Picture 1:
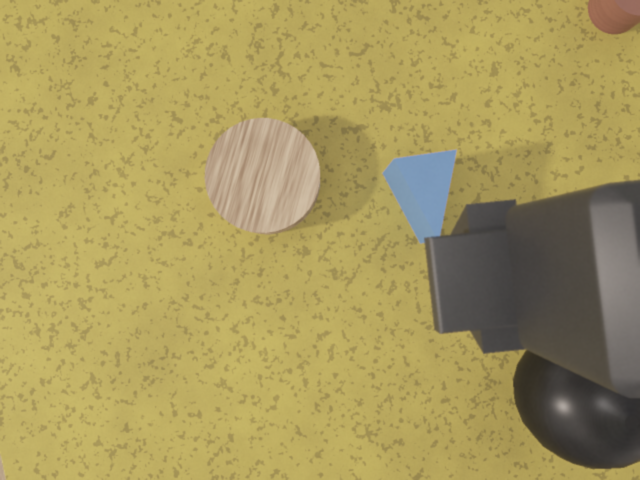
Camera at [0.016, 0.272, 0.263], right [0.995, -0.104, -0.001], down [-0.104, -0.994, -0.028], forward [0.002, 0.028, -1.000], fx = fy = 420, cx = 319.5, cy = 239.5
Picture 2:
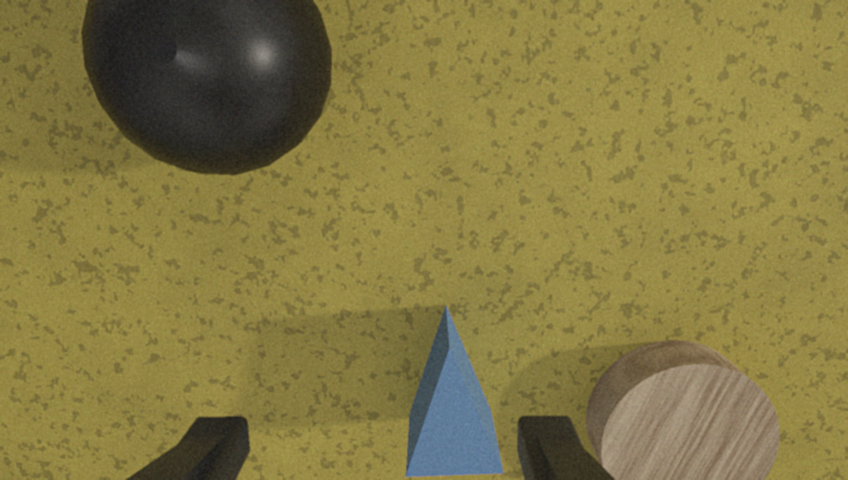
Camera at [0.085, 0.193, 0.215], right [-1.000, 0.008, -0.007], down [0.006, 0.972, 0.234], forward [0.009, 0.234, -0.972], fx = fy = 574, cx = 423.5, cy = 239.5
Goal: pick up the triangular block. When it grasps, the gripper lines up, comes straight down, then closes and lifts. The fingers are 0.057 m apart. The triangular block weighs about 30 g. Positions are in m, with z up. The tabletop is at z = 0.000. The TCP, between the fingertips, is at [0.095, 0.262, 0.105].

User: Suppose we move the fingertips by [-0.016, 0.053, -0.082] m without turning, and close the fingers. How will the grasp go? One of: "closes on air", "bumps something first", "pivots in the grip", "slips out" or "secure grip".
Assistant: secure grip
